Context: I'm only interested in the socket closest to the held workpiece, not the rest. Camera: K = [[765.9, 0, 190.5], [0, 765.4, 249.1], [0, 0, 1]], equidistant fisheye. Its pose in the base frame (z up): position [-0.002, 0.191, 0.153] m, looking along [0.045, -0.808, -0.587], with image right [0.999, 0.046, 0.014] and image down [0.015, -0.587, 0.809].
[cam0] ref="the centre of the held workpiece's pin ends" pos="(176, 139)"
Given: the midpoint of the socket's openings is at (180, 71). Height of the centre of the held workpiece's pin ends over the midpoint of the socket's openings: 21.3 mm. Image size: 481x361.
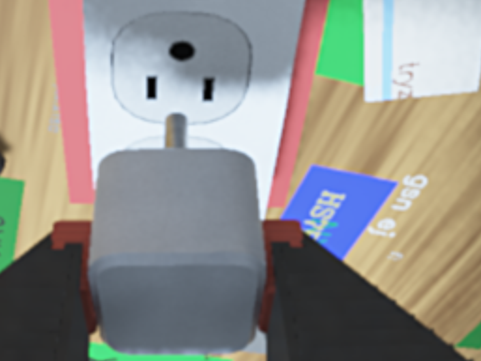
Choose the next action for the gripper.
Roll the held workpiece 2 degrees clockwise, as seen from its rear end. Move the held workpiece 0.9 mm to the right. Then push it straight in.
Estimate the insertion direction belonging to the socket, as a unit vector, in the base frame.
[0.00, 0.00, -1.00]
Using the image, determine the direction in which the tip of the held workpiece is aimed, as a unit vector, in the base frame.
[0.00, 0.00, -1.00]
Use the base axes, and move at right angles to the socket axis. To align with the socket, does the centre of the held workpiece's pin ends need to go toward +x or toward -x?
+x
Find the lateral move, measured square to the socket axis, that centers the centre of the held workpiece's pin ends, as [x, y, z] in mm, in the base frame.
[1.0, -0.3, 0.0]
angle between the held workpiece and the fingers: 0 degrees
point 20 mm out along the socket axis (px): (181, 136)
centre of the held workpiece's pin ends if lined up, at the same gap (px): (181, 141)
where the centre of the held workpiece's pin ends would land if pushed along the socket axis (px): (176, 70)
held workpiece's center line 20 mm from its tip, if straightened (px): (177, 218)
